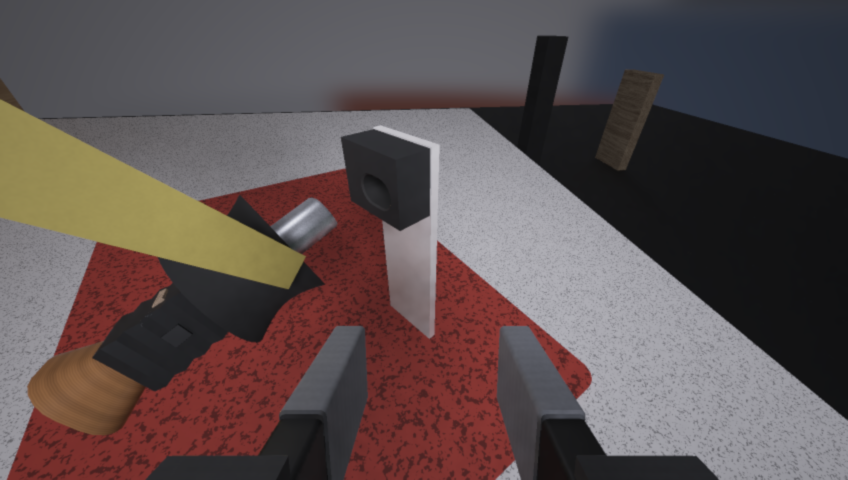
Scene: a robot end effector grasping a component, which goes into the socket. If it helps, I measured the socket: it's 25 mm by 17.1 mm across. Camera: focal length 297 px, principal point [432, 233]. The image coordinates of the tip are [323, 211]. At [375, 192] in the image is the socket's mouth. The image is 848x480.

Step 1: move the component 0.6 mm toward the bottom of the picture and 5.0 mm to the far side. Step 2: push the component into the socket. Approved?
No. Swing the component's rear end 16° toward the top of the picture and 11° to the near side, pivoting on its tip. Roll it 21° clockwise, as seen from its rear end. Then make that move, and push it straight in.
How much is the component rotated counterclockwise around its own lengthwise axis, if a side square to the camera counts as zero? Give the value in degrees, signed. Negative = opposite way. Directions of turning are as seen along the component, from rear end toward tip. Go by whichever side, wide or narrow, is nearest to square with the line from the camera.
-14
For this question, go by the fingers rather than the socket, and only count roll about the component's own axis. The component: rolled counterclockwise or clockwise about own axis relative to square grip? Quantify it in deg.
1° counterclockwise
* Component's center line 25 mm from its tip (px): [278, 246]
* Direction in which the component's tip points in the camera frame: [0.68, -0.65, 0.35]
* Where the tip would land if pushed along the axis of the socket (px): [379, 189]
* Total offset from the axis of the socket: 5.0 mm
